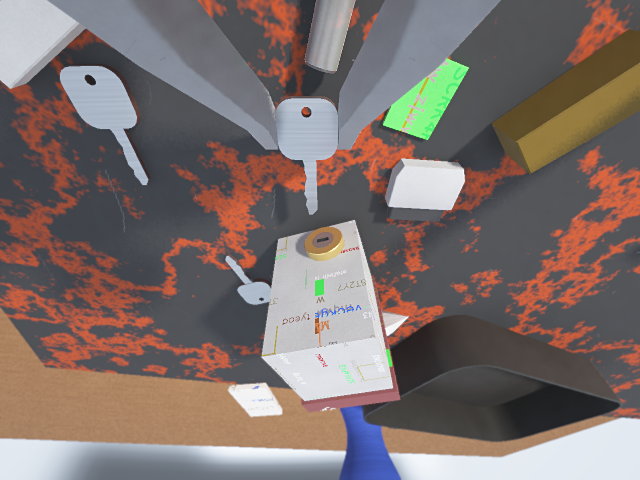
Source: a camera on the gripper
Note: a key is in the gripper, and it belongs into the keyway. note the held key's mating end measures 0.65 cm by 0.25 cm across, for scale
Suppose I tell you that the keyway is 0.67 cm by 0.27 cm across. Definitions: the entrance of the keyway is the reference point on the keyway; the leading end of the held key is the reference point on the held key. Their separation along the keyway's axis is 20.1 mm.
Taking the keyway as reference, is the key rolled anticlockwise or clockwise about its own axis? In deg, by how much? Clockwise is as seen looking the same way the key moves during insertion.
Unclear from this view: somewhere between 8° clockwise and 24° anticlockwise. I'd look again from closer, or from another side.

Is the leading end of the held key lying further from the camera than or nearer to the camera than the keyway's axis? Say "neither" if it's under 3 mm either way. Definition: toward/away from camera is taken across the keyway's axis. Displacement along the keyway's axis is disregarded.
neither

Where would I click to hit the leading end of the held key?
(311, 212)

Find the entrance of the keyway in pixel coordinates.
(322, 239)

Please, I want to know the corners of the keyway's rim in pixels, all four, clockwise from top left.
(317, 239), (328, 236), (328, 239), (317, 242)

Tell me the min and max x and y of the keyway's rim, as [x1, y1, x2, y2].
[317, 236, 328, 242]

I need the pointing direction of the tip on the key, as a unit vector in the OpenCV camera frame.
[0.00, 0.74, 0.67]

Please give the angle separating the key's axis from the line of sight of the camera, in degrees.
54

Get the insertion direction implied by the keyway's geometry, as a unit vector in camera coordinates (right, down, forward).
[0.28, 0.71, 0.65]

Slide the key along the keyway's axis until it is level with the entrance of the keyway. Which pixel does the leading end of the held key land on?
(322, 240)
